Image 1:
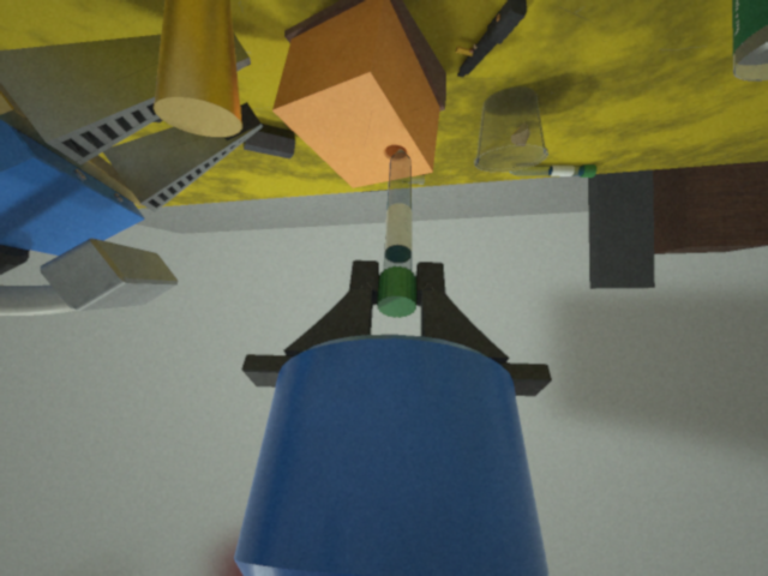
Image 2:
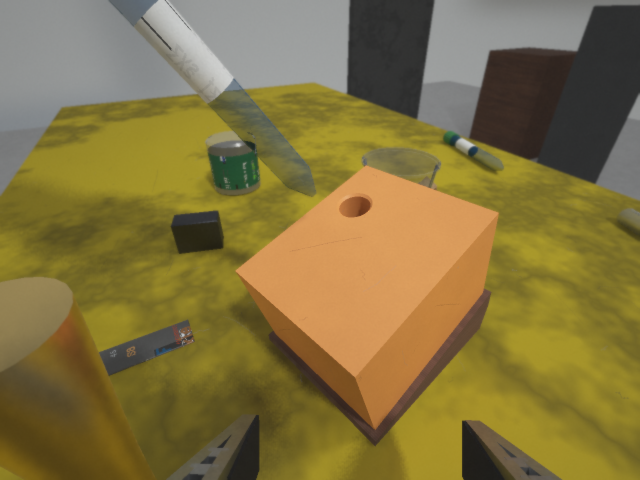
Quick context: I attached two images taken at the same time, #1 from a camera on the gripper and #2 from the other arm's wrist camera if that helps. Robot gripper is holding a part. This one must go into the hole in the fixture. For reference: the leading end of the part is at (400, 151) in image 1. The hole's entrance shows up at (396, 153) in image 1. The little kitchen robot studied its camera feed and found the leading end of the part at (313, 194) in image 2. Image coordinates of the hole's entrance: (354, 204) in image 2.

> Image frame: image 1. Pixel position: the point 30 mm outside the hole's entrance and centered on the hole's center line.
(389, 195)
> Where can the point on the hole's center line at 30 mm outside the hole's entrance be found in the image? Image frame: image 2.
(342, 144)
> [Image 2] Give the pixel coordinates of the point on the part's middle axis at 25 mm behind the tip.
(275, 151)
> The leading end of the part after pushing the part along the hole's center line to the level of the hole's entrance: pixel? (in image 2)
(318, 211)
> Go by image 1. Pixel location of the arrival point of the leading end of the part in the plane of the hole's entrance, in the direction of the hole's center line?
(403, 136)
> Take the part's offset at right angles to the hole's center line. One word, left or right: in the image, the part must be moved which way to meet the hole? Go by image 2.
right
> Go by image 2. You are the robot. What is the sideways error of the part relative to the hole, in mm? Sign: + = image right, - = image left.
-15.8 mm
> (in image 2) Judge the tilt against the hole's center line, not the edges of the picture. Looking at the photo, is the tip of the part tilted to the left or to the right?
To the right.
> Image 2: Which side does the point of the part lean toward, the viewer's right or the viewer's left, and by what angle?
The viewer's right, 21.8°
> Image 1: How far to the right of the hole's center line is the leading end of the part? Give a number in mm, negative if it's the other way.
2.7
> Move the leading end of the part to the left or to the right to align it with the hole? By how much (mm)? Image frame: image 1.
2.7 mm left
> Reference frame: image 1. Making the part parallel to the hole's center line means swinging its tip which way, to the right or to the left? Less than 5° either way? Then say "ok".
ok
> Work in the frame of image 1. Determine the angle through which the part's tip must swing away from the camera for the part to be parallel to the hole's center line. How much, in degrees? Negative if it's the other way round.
-21.7
